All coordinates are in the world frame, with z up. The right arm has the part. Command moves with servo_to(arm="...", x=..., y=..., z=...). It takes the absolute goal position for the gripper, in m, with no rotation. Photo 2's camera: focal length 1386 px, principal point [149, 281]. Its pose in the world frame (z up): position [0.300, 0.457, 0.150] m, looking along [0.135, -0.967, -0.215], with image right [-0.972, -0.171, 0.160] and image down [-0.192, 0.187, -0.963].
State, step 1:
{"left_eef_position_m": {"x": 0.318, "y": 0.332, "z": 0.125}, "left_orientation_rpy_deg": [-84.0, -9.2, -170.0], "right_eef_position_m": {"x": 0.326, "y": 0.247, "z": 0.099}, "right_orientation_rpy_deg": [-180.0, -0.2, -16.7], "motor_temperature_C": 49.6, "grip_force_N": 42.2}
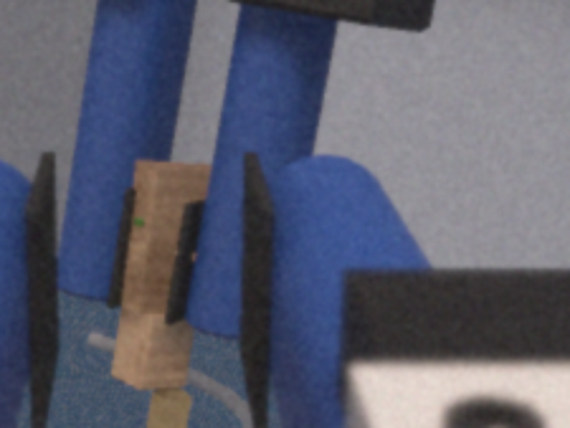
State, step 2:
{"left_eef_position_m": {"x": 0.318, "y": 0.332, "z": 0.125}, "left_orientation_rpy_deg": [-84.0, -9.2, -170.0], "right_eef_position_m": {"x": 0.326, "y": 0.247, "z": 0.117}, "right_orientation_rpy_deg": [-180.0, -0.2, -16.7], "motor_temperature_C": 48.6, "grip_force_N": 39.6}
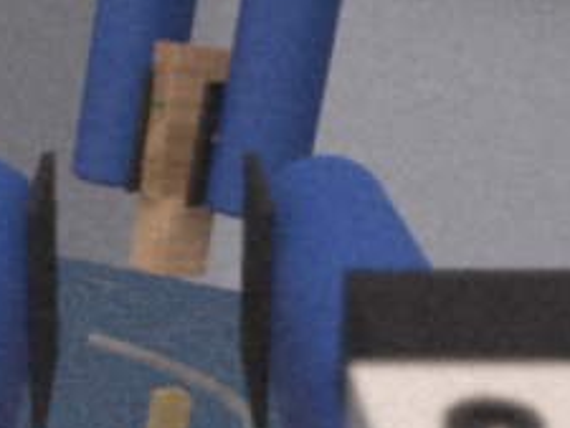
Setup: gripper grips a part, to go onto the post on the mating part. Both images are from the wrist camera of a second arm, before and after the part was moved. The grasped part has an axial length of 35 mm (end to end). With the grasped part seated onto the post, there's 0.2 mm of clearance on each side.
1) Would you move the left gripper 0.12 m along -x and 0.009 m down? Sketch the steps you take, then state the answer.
Now at {"x": 0.318, "y": 0.332, "z": 0.125}
Move by {"x": -0.120, "y": 0.000, "z": -0.009}
x: 0.318 - 0.120 = 0.198
y: 0.332 + 0.000 = 0.332
z: 0.125 - 0.009 = 0.116
=> servo_to(arm="left", x=0.198, y=0.332, z=0.116)
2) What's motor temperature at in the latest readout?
48.6 C
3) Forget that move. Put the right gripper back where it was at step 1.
servo_to(arm="right", x=0.326, y=0.247, z=0.099)
